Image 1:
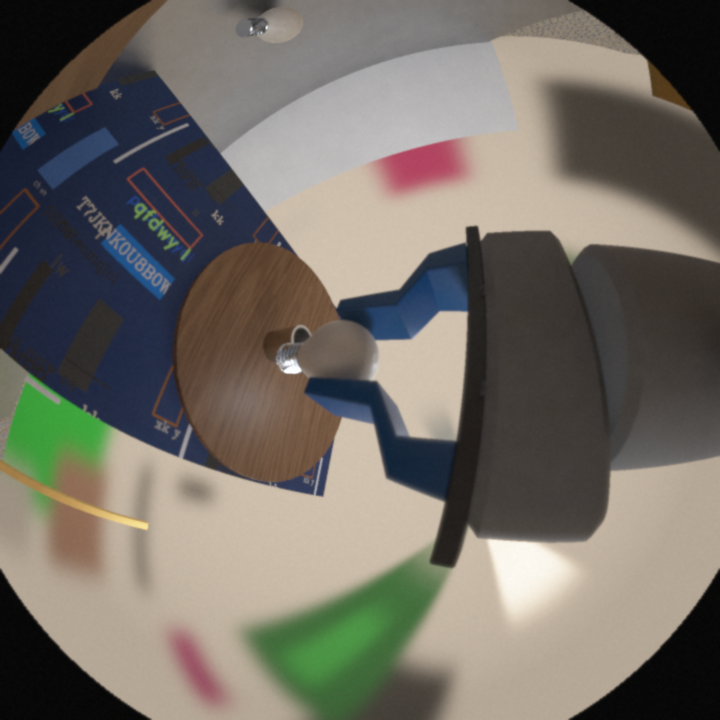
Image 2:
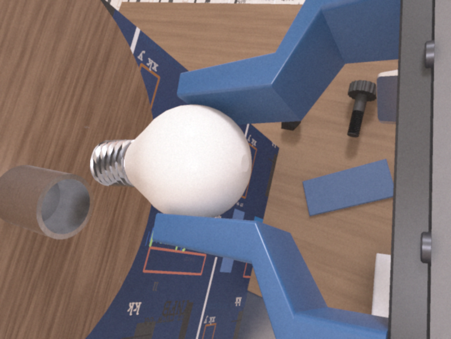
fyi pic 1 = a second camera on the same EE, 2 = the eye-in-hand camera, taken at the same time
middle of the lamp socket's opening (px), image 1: [302, 342]
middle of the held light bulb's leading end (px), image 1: [286, 357]
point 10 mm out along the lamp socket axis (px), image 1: [318, 339]
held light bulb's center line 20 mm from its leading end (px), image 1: [318, 357]
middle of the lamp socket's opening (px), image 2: [67, 206]
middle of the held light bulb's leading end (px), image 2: [106, 163]
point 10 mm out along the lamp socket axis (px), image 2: [91, 213]
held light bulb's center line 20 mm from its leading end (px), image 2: [158, 163]
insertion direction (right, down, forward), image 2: [-0.85, -0.12, 0.51]
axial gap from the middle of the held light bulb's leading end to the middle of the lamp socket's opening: 0.0009 m
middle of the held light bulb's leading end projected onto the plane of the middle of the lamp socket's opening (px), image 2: [104, 162]
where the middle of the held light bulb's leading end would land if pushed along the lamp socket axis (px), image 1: [284, 358]

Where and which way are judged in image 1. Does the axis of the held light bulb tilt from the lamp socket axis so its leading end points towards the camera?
no

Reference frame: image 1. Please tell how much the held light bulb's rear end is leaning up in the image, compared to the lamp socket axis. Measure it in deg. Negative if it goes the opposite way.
-5

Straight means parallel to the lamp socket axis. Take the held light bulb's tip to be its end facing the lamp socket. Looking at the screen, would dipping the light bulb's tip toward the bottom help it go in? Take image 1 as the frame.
Yes

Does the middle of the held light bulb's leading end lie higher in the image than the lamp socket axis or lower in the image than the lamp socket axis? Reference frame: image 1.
lower

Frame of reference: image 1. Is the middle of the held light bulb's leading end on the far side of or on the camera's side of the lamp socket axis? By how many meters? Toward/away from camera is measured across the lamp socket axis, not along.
0.0160 m to the camera's side
